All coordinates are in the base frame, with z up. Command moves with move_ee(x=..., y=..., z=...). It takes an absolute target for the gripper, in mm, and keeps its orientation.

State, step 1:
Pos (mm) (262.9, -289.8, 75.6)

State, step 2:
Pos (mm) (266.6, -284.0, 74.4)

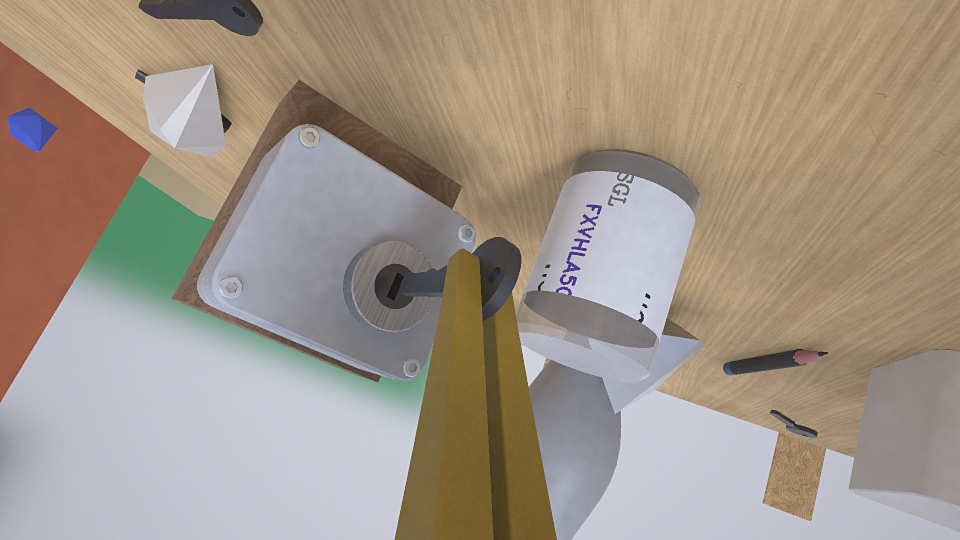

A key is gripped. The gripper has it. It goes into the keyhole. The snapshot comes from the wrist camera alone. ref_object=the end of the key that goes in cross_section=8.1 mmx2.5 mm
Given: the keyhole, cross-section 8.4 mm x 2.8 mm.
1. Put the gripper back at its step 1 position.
move_ee(x=262.9, y=-289.8, z=75.6)

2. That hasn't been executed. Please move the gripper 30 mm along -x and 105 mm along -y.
move_ee(x=236.6, y=-389.0, z=74.4)
